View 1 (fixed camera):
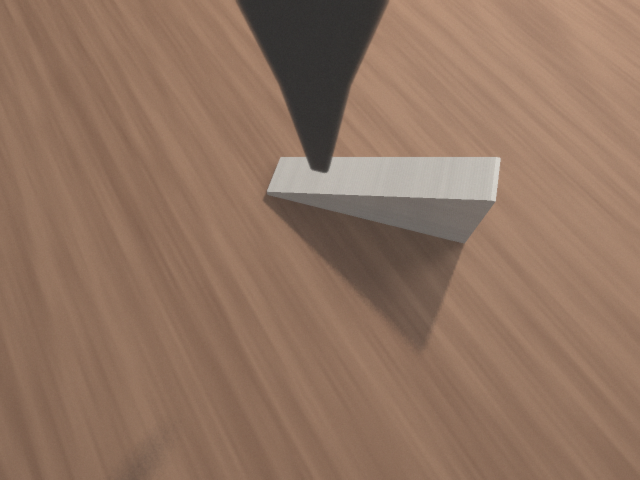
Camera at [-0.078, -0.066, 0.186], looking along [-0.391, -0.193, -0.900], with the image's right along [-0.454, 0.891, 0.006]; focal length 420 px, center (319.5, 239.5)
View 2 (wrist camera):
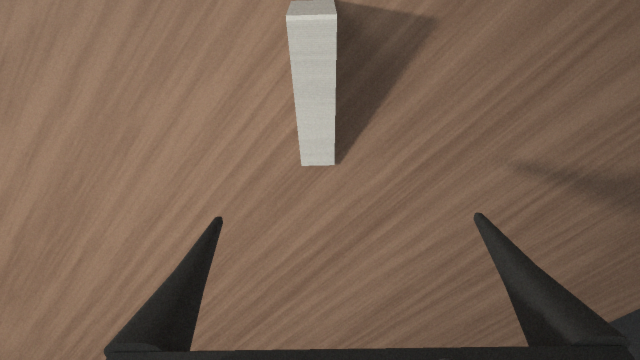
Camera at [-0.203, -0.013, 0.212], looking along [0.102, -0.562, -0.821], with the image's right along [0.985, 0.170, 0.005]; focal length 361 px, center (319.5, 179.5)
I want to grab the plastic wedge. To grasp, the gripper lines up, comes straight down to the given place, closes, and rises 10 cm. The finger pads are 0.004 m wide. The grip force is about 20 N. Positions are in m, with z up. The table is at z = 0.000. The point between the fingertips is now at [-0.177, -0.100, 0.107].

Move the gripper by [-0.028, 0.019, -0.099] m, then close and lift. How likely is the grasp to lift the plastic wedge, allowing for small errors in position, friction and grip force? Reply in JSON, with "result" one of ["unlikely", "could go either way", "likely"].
{"result": "likely"}

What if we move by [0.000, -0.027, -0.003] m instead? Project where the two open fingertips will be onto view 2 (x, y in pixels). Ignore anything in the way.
[223, 260] and [445, 257]

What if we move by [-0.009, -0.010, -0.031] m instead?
[217, 190] and [423, 187]
